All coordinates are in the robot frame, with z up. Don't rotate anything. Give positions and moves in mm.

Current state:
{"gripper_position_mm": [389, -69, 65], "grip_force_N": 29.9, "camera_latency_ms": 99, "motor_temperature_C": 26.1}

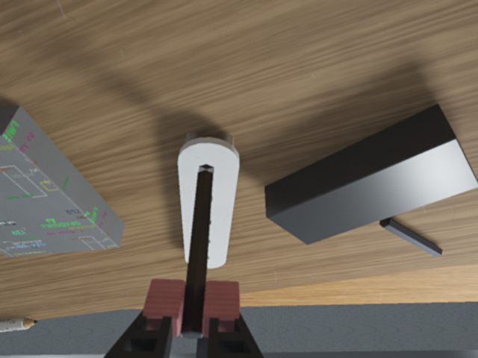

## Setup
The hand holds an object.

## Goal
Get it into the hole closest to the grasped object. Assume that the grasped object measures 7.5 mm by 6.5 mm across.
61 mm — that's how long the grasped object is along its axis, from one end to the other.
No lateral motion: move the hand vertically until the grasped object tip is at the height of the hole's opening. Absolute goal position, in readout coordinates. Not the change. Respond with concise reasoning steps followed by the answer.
Now at [389, -69, 65]
Move by [0, 0, -9]
x: 389 + 0 = 389
y: -69 + 0 = -69
z: 65 - 9 = 56
So: [389, -69, 56]
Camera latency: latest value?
99 ms
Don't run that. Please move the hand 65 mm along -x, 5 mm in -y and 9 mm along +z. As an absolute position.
[324, -74, 74]
